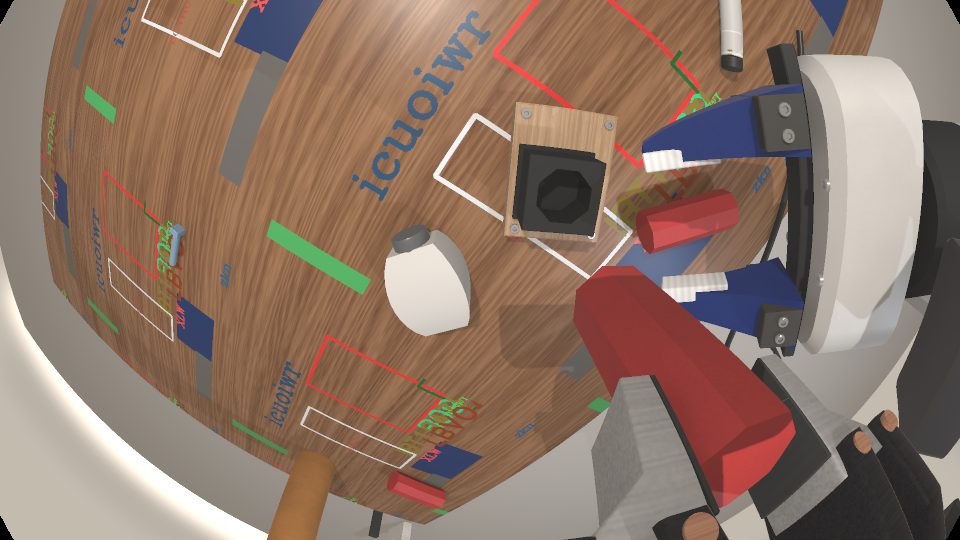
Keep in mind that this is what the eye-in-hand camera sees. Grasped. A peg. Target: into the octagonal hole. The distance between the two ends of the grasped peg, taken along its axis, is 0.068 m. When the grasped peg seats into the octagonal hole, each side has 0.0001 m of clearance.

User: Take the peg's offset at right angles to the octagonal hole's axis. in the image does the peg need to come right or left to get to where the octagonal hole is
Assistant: left

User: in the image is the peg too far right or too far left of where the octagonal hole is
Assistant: too far right

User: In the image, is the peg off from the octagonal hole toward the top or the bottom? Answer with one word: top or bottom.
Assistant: bottom

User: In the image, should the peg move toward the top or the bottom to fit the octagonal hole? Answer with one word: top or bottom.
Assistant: top

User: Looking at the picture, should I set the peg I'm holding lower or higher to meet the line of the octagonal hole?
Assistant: higher

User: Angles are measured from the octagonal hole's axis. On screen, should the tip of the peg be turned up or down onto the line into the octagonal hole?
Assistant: up
